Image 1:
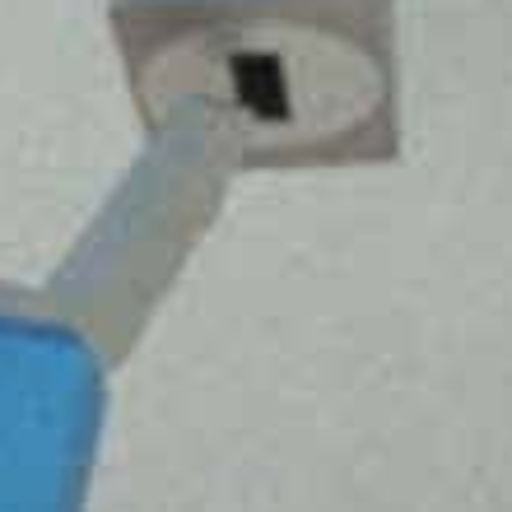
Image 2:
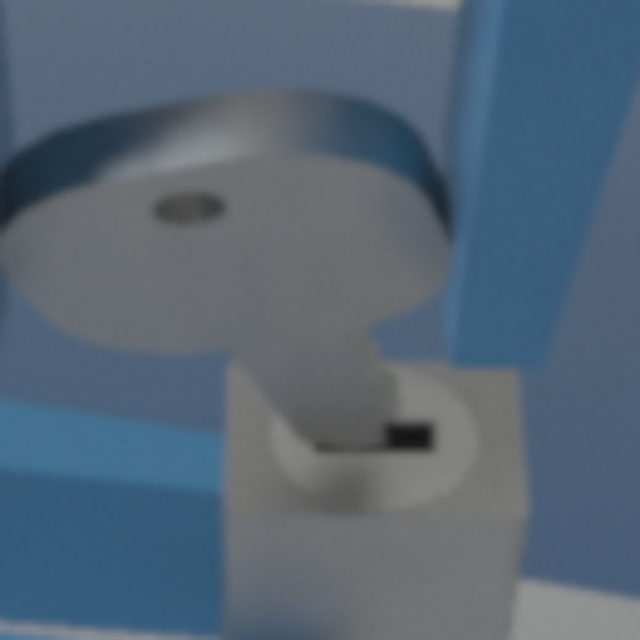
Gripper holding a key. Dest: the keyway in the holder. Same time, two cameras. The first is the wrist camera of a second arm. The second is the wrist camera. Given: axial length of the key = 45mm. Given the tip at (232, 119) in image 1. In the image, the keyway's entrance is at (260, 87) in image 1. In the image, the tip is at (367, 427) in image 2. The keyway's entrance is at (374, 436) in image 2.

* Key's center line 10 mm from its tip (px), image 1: (149, 235)
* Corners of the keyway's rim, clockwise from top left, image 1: (224, 52), (280, 49), (294, 121), (241, 124)
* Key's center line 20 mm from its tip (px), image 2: (287, 316)
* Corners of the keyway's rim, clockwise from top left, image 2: (312, 419), (434, 421), (436, 454), (313, 452)
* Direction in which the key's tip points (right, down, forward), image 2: [0.31, 0.23, 0.92]
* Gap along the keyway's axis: 2.3 mm
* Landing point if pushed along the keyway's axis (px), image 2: (365, 452)
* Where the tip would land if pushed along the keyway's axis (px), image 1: (232, 83)
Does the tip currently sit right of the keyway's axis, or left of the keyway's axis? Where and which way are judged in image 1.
Left
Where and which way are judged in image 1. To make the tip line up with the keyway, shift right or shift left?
Right
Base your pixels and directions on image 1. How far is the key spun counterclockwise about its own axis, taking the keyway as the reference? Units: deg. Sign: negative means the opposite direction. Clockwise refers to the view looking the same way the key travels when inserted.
0
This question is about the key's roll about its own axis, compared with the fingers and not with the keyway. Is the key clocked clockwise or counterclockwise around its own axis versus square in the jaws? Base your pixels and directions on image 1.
Counterclockwise
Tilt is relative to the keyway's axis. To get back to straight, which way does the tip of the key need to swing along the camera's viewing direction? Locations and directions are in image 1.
Toward the camera
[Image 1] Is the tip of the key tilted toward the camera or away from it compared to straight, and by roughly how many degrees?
Away from the camera, 16°
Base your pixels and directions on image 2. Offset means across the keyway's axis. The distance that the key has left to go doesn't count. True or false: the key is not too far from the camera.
True
